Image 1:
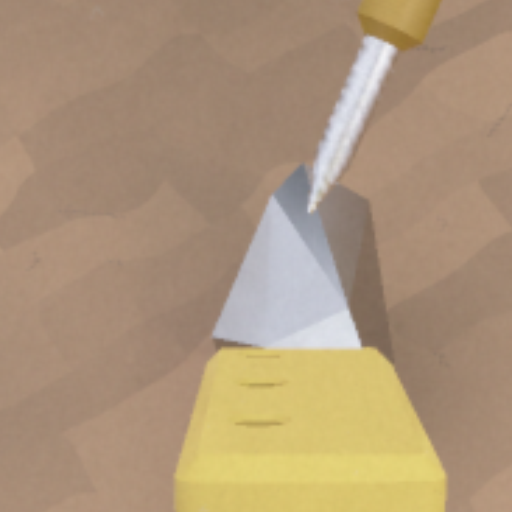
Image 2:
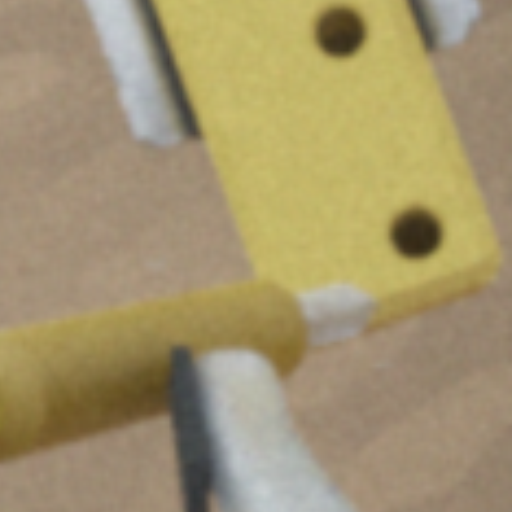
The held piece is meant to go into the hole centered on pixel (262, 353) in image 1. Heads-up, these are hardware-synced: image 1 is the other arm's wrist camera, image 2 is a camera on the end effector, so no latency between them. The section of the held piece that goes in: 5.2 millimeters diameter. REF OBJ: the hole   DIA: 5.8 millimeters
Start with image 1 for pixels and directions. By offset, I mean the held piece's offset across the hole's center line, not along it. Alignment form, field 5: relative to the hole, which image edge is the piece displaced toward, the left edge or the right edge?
Right edge
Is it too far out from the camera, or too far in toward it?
Too far out from the camera, 6.3 mm.
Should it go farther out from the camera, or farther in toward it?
Farther in toward the camera, 6.3 mm.
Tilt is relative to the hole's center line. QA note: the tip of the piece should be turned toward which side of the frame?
Right
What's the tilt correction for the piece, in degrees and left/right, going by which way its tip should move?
24° right
